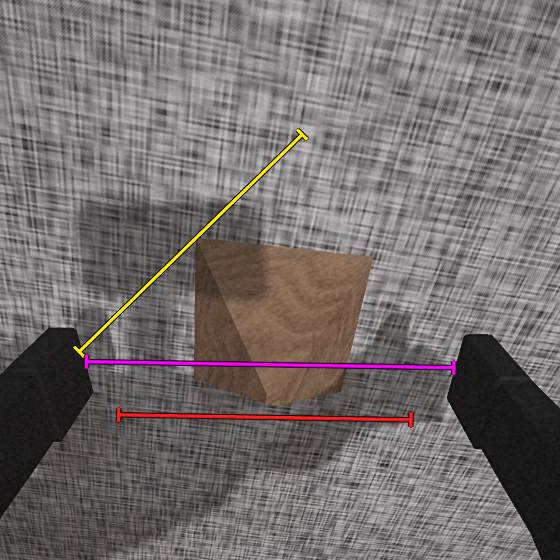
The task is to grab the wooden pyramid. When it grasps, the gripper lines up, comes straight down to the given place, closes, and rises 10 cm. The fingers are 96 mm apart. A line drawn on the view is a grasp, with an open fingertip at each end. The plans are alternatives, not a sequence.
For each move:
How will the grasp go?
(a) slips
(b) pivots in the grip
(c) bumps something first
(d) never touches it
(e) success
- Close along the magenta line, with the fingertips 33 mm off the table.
a
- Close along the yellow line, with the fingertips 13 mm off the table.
d
